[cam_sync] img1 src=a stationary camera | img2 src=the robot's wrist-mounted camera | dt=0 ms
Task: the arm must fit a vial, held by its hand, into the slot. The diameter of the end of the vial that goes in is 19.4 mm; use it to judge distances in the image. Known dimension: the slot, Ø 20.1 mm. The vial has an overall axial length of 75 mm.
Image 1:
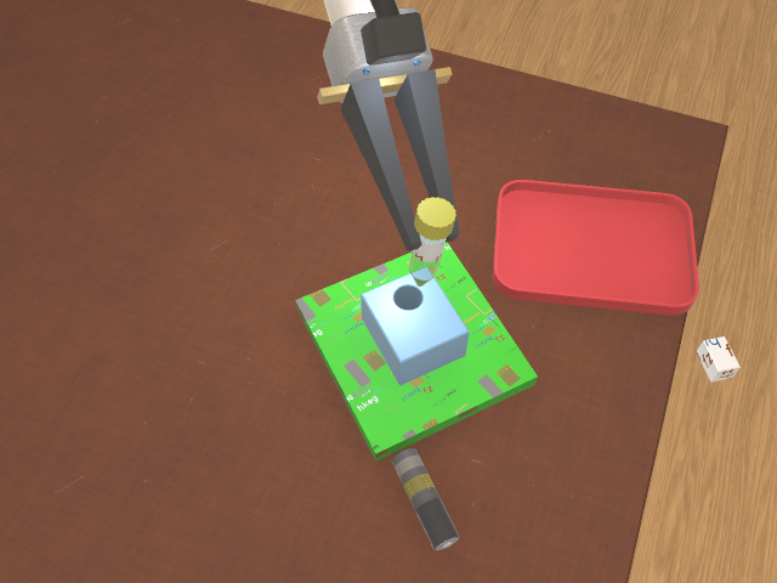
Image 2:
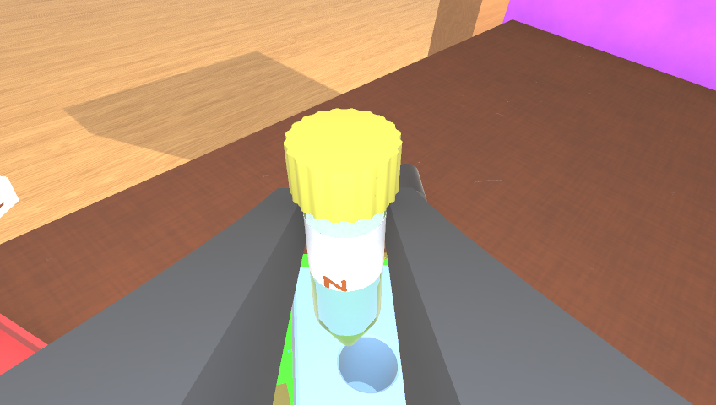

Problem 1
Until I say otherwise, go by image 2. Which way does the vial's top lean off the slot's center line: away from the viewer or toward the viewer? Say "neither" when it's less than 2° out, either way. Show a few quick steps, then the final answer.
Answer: Leading end at (348, 339)
50 mm back along its center line: (345, 226)
If it were straight, that would be at (368, 226)
The difference has a component of 3.4 px toward the viewer
At about 2.87 px/mm, that's 3.4 / 2.87 = 1.2 mm
Its top leans asin(1.2 / 50) = 1° that way, so its leading end points away from the viewer
Answer: neither
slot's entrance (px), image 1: (408, 297)
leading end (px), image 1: (419, 283)
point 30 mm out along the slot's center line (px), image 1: (409, 273)
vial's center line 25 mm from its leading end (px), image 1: (425, 261)
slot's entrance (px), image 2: (368, 362)
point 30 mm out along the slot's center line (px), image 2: (381, 309)
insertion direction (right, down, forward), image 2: [-0.11, 0.75, 0.66]
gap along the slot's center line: 13.1 mm
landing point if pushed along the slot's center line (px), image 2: (344, 360)
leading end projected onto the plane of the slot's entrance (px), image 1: (419, 294)
